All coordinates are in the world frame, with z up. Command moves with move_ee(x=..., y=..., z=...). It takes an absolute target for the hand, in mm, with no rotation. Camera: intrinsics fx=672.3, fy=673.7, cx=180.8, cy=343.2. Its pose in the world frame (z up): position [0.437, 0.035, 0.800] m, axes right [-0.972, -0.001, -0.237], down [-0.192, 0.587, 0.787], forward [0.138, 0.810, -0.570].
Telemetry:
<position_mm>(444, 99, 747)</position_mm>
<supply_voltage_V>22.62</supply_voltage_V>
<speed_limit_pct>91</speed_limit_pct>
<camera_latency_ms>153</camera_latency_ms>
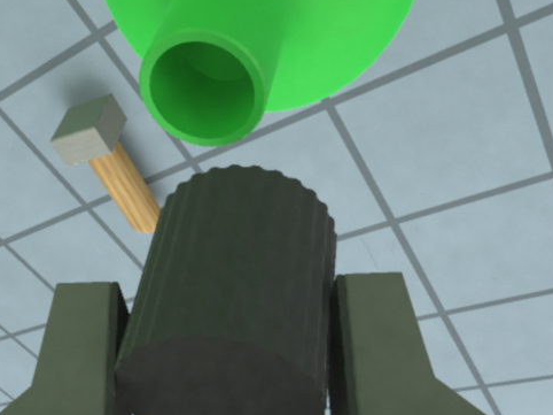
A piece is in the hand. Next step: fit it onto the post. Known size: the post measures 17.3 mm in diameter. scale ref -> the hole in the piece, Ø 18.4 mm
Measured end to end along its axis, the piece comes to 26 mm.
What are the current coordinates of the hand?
(444, 99, 747)

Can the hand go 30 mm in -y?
move_ee(x=444, y=69, z=747)
